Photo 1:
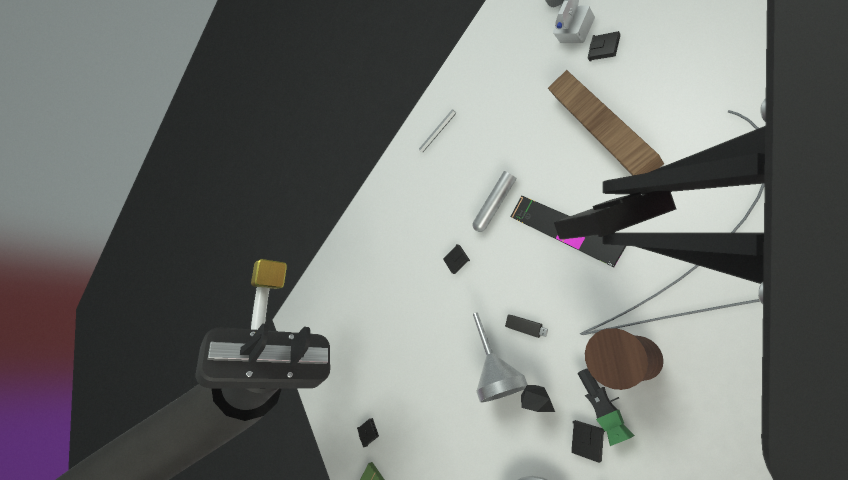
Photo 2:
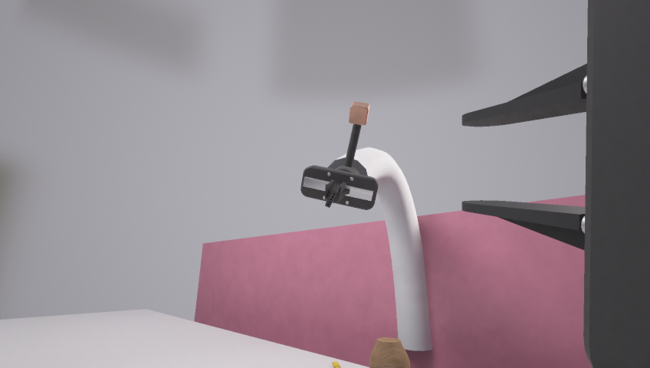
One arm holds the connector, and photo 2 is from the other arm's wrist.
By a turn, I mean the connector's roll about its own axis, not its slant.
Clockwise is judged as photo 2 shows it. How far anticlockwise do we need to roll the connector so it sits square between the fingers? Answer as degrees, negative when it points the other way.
18

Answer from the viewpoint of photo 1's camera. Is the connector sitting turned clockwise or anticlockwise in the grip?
Anticlockwise

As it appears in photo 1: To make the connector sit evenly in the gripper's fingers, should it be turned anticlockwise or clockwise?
Clockwise
